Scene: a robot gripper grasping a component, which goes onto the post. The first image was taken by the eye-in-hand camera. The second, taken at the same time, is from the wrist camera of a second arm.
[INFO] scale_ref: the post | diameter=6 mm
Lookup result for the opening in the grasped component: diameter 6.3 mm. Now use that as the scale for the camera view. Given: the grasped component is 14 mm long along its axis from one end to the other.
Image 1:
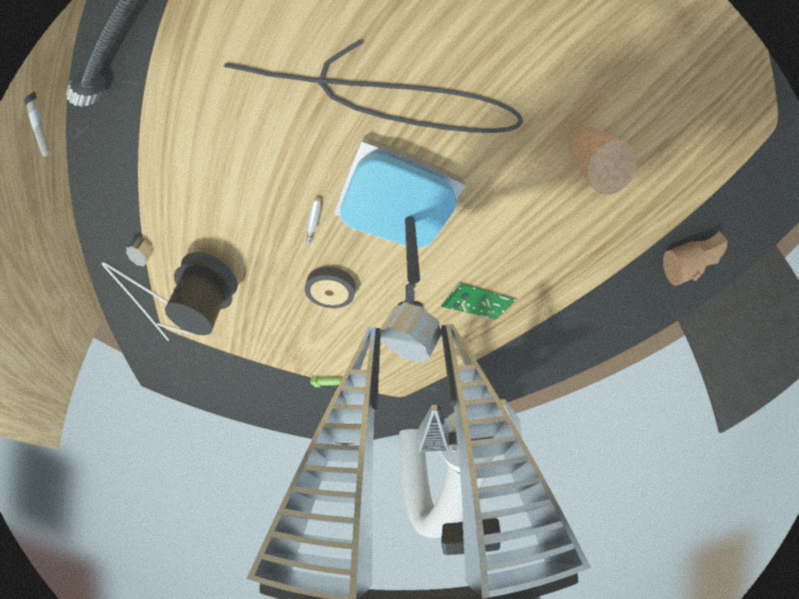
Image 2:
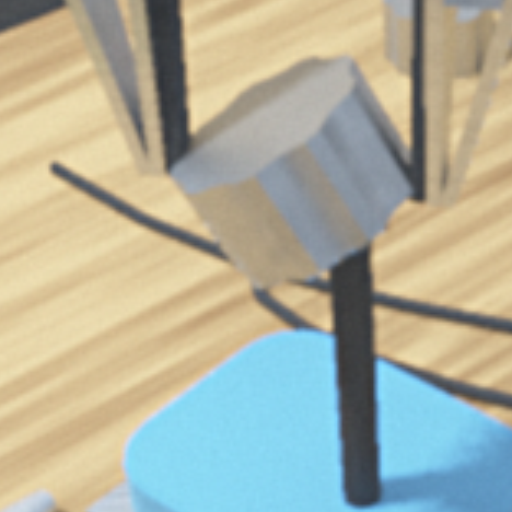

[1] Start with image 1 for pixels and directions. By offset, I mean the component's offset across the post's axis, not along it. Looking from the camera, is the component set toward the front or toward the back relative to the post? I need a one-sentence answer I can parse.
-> It is set toward the back.

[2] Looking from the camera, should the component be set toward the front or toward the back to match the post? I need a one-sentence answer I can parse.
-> It should be set toward the front.

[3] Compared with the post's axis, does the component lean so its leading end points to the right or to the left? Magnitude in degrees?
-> 29 degrees right

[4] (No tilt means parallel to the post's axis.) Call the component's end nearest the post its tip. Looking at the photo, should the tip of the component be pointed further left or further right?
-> It should be pointed further left.

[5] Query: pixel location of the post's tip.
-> [413, 279]

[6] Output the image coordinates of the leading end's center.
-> [417, 321]

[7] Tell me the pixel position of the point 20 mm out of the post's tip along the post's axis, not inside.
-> [416, 315]

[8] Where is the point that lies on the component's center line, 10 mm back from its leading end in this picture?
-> [407, 338]

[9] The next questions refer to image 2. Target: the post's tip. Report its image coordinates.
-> [349, 245]

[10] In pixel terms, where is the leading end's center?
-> [327, 219]

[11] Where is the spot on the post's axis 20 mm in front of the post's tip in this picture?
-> [342, 109]

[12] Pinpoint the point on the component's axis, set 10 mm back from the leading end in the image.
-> [282, 151]

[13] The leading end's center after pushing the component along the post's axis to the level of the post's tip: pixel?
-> [333, 309]

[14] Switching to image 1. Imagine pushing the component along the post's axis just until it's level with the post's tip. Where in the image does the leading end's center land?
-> [416, 298]

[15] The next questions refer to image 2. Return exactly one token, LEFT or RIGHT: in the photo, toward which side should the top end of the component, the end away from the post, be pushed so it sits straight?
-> RIGHT

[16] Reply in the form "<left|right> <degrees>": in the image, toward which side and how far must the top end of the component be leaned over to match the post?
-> right 28
